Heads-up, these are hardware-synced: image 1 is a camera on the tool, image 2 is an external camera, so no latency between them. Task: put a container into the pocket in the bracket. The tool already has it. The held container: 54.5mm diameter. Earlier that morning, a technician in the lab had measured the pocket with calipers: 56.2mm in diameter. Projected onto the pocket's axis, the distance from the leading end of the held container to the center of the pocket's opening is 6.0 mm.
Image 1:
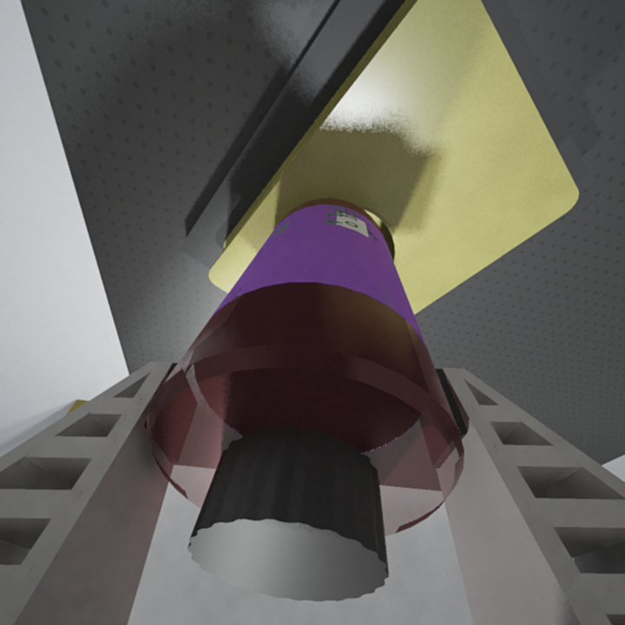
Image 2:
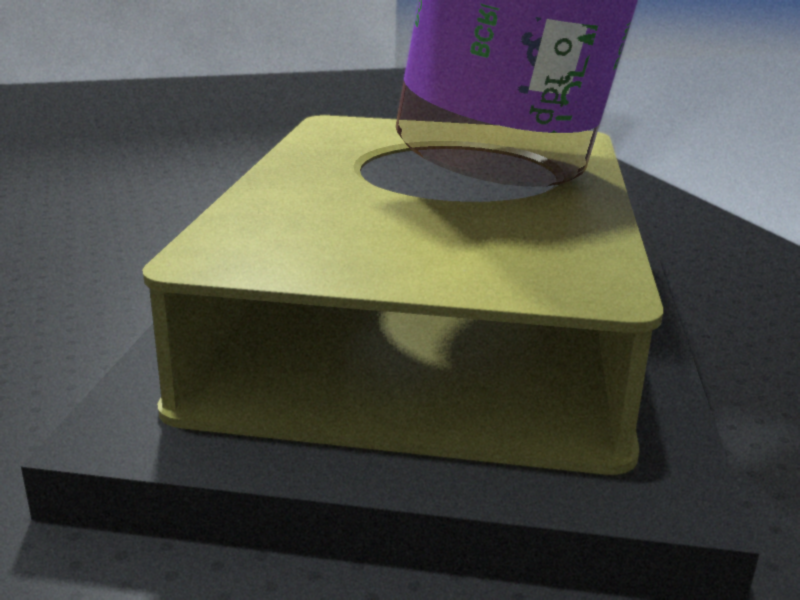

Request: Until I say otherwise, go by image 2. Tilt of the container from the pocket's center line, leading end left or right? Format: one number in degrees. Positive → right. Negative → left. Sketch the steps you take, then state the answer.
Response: Leading end at (489,149)
30 mm back along its center line: (515,42)
If it were straight, that would be at (497,39)
The difference has a component of 18.2 px right
At about 3.79 px/mm, that's 18.2 / 3.79 = 4.8 mm
Its tail end leans asin(4.8 / 30) = 9° that way, so its leading end points left
=> -9

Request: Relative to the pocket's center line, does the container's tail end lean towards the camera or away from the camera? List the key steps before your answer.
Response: Leading end at (489,149)
30 mm back along its center line: (515,42)
If it were straight, that would be at (497,39)
The difference has a component of 1.1 px towards the camera
At about 0.56 px/mm, that's 1.1 / 0.56 = 2.0 mm
Its tail end leans asin(2.0 / 30) = 4° that way, so its leading end points away from the camera
=> Towards

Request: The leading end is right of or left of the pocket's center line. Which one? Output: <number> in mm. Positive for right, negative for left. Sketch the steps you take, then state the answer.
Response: Leading end at (489,149), pocket at (458,167)
Gap along the axis ≈ 6.0 mm
Pushed straight in, it lands at (488,169)
Its miss has a component of 29.9 px right
Scale that way ≈ 3.52 px/mm
Offset = 29.9 / 3.52 = 8.5 mm
=> 8.5
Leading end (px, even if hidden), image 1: (327,258)
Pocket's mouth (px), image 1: (338,262)
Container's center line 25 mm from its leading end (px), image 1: (324,281)
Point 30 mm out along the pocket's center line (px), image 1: (343,299)
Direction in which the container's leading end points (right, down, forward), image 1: [0.09, -0.53, 0.85]
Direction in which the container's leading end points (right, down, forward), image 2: [-0.17, 0.86, 0.48]
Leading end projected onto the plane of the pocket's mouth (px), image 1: (326,252)

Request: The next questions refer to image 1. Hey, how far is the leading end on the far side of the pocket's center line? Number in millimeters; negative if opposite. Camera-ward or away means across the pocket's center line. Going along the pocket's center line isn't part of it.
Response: -6.5
